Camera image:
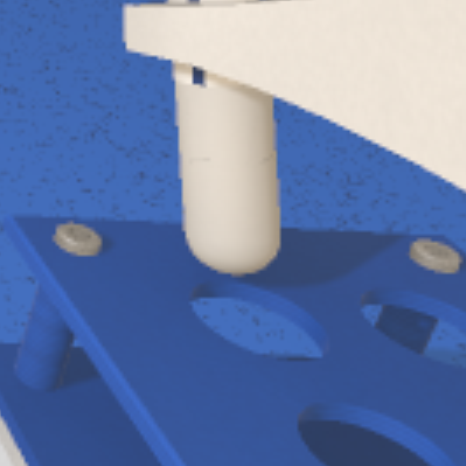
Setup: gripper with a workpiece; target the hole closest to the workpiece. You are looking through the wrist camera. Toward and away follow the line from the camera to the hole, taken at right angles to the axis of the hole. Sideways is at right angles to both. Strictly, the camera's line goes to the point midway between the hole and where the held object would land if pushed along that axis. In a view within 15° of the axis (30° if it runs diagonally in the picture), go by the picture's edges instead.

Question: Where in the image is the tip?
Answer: (234, 272)
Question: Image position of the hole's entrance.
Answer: (258, 319)
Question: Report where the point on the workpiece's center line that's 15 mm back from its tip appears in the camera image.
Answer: (225, 127)
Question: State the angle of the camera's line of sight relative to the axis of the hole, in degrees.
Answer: 60°
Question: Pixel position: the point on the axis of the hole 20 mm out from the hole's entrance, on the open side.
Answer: (324, 144)
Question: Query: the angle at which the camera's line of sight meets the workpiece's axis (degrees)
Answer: 73°
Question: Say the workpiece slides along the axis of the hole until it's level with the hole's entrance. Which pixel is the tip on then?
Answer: (228, 289)
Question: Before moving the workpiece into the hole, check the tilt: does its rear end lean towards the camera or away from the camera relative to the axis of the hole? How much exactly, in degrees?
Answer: away, 10°
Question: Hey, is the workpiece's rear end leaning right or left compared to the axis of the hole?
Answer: left
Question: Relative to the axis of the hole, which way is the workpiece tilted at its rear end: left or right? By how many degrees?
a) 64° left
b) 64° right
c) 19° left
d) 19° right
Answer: c
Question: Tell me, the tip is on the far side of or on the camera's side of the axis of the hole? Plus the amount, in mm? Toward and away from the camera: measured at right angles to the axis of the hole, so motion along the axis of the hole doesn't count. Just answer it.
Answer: far side, 3 mm
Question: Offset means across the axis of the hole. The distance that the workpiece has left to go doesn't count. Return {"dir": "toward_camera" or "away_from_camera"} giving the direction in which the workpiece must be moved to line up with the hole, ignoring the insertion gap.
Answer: {"dir": "toward_camera"}
